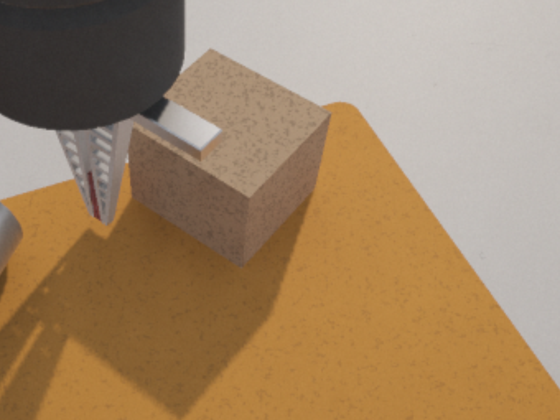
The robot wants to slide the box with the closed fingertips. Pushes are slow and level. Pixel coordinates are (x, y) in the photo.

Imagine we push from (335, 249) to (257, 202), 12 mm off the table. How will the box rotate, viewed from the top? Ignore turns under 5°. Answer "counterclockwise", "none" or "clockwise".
none
